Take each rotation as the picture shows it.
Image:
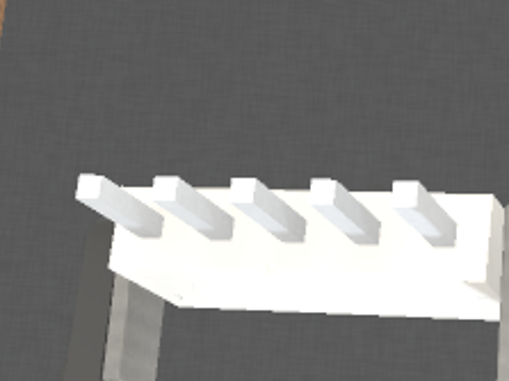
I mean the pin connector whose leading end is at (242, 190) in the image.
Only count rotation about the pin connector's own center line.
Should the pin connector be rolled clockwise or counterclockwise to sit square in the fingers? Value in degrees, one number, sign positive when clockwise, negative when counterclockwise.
-2
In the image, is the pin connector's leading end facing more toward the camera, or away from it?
Toward
